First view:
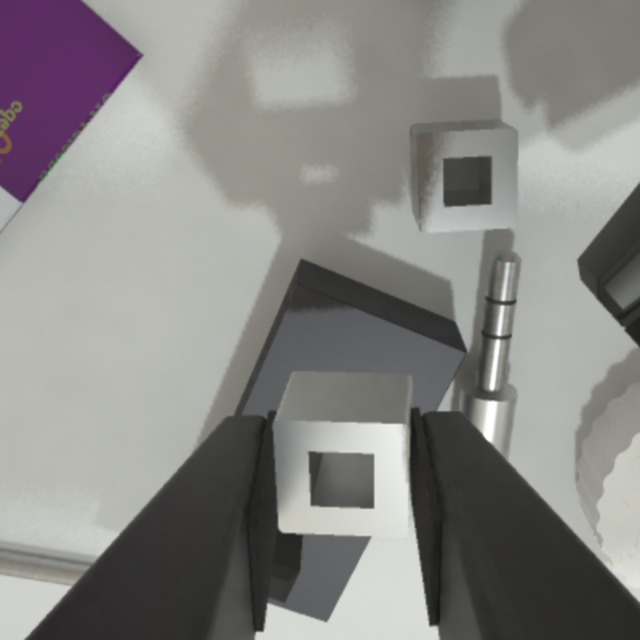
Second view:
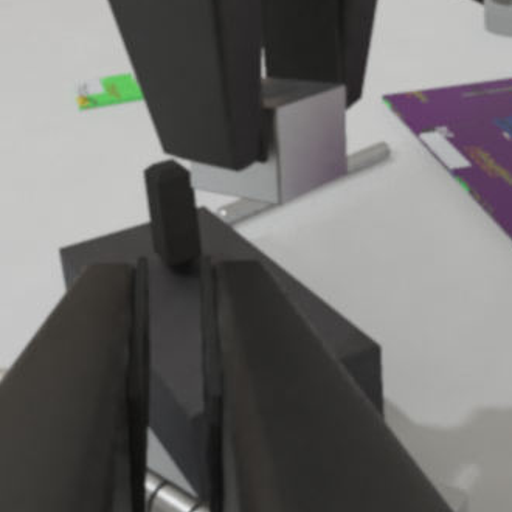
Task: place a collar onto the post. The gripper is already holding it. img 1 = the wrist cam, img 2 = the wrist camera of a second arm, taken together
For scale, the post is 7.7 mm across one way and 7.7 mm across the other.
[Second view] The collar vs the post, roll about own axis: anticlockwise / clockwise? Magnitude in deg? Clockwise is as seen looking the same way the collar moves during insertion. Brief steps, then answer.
Across its leading end, its midline runs from [225, 173] to [317, 190]
Matched to the post, that would run from [243, 168] to [299, 196]
So it's rolled about 24° anticlockwise
Answer: Anticlockwise, 24 degrees

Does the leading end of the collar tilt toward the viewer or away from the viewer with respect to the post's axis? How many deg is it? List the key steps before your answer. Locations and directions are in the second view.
Leading end at [269, 181]
10 mm back along its center line: [266, 121]
If it were straight, that would be at [264, 123]
The difference has a component of 2.5 px away from the viewer
At about 2.2 px/mm, that's 2.5 / 2.2 = 1.1 mm
Its back end leans asin(1.1 / 10) = 6° that way, so its leading end points toward the viewer
Answer: Toward, 6 degrees

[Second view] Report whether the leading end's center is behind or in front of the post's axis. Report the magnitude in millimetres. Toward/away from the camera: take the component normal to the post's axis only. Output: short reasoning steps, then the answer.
The second view: leading end at [269, 181], post at [166, 163]
The first view: leading end at [352, 424], post at [272, 587]
Let g be the gap along the axis, d the offset away from the second view's camera, and s the offset to the right in the second view
s ≈ 17.9 mm
In the second view it looks -4.9 mm out along the axis: 0.93 g + 0.37 d - 0.02 s = -4.9
In the first view it looks 9.2 mm across the axis (right is positive): -0.63 d - 0.78 s = 9.2
Solving: g = 9.7 mm, d = -36.8 mm
Answer: In front, 36.8 mm
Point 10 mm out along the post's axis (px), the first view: [267, 626]
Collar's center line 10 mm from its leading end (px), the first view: [345, 460]
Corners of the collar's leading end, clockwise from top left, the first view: [290, 369], [412, 373], [410, 477], [295, 472]
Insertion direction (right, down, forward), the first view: [-0.04, -0.33, 0.94]
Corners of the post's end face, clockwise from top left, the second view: [152, 163], [172, 158], [180, 164], [160, 170]
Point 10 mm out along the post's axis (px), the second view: [160, 116]
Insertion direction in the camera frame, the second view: [0.10, 0.93, 0.34]
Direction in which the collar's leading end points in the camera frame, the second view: [0.06, 0.97, 0.24]
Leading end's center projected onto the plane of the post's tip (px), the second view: [274, 235]
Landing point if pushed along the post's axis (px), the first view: [351, 397]
